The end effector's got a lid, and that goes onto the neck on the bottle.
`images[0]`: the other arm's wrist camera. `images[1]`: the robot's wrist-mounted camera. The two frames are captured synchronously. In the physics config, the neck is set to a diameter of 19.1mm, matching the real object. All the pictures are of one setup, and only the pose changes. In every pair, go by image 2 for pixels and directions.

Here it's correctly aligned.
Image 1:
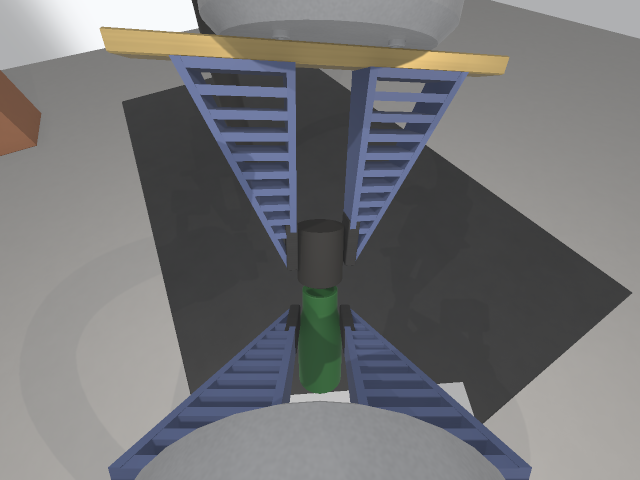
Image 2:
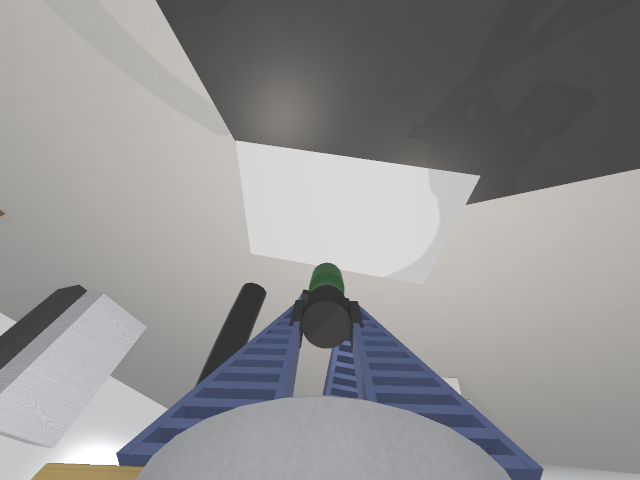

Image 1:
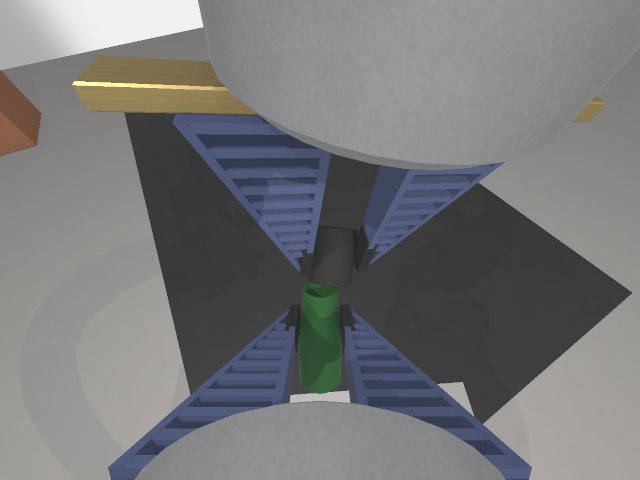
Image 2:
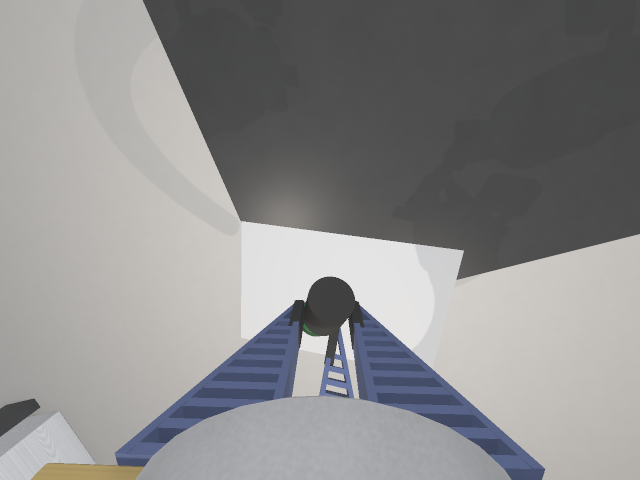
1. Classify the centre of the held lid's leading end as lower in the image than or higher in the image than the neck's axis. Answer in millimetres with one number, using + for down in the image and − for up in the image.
0
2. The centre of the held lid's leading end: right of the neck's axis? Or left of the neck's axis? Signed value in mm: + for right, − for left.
5
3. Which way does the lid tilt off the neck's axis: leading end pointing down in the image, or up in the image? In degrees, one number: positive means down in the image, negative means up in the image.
13

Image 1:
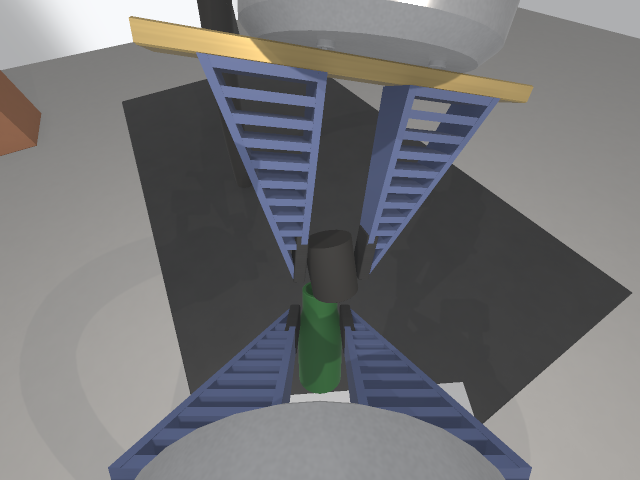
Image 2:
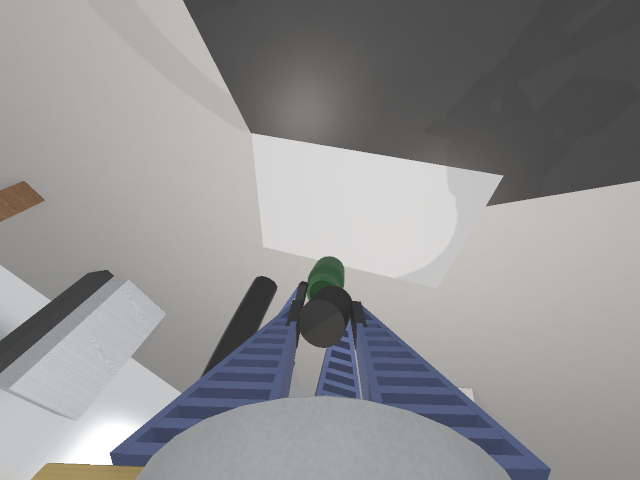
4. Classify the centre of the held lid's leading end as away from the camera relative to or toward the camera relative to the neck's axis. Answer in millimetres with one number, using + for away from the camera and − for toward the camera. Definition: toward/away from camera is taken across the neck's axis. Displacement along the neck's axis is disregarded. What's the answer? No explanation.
5
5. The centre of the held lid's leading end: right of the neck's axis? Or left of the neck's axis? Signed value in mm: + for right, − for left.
8

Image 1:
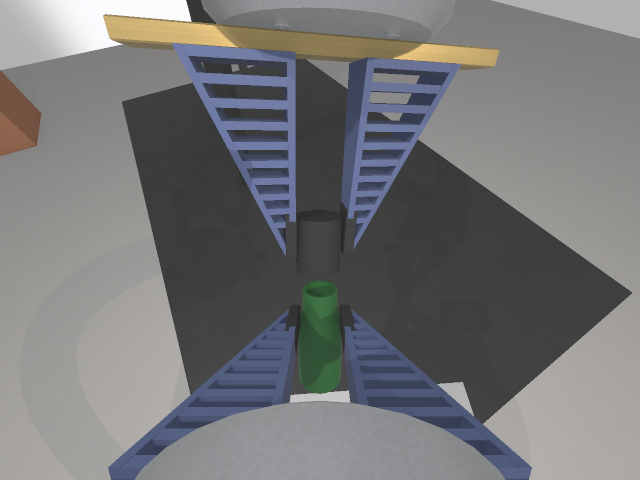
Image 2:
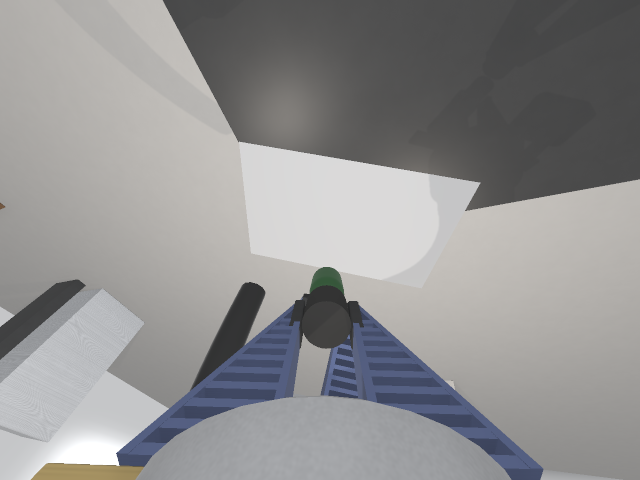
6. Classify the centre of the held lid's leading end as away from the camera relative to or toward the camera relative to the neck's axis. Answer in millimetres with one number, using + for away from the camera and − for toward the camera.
-4
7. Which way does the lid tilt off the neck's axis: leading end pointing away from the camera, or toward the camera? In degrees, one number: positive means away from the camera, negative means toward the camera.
0

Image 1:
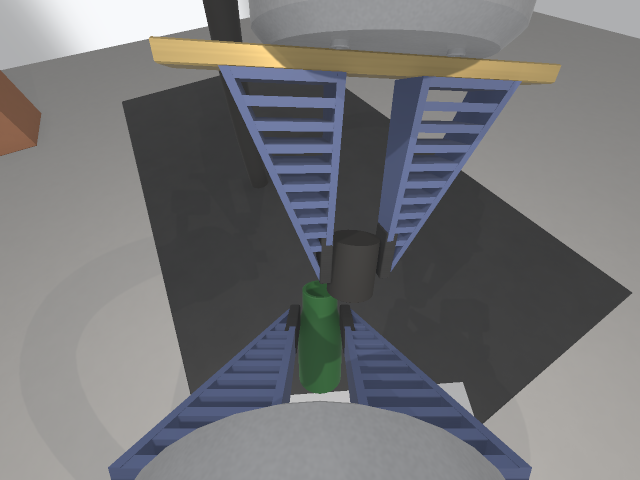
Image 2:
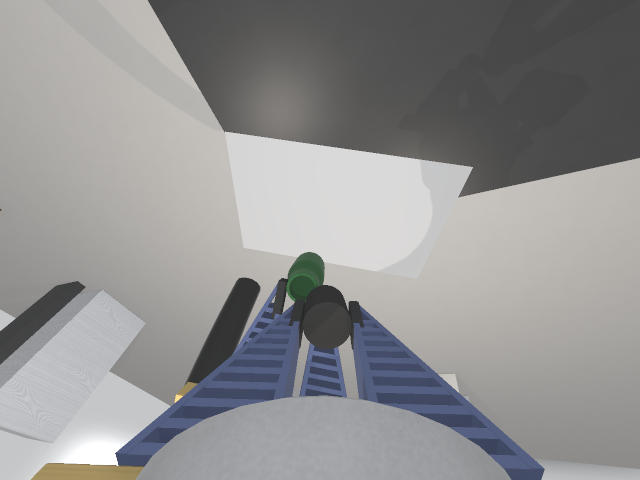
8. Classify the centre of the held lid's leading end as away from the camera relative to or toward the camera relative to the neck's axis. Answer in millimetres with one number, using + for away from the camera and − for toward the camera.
6
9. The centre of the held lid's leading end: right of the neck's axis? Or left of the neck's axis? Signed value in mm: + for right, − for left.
15
